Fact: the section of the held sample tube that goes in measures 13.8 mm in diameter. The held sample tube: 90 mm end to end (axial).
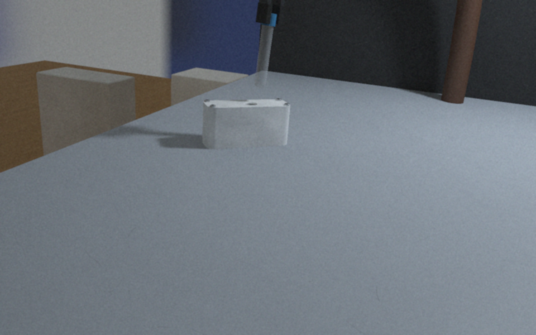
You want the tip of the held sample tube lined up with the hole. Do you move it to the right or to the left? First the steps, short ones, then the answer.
Tip at (259, 88), hole at (250, 103)
Gap along the axis ≈ 16.9 mm
Pushed straight in, it lands at (258, 101)
Its miss has a component of 7.9 px to the right
Scale that way ≈ 0.8 px/mm
Offset = 7.9 / 0.8 = 9.9 mm
Final answer: Left

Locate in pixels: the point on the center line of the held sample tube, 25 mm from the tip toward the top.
(262, 68)

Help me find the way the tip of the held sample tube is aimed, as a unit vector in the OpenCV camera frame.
[-0.14, 0.94, 0.32]

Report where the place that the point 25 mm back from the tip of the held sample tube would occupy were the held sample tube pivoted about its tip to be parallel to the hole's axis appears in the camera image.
(260, 68)
